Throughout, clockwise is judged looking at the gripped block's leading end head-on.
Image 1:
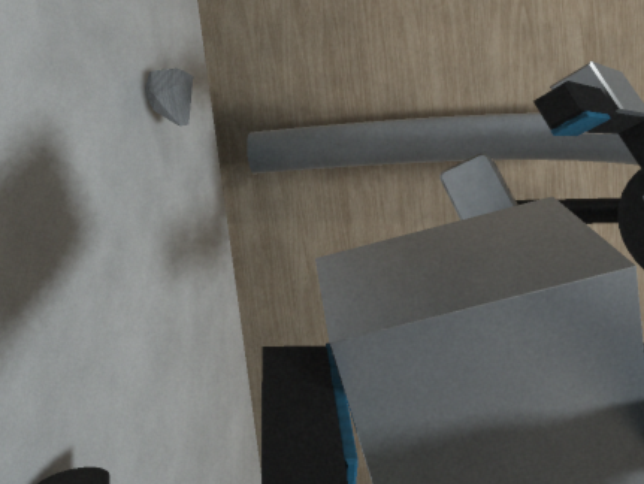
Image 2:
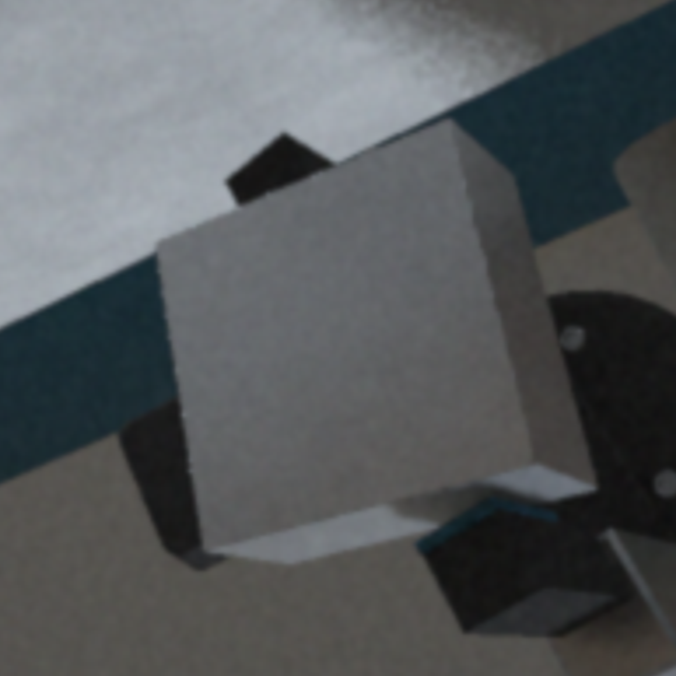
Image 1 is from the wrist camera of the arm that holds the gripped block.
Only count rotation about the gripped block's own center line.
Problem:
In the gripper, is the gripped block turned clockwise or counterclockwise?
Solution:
clockwise

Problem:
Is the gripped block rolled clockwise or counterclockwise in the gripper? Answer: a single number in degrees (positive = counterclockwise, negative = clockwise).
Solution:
-17
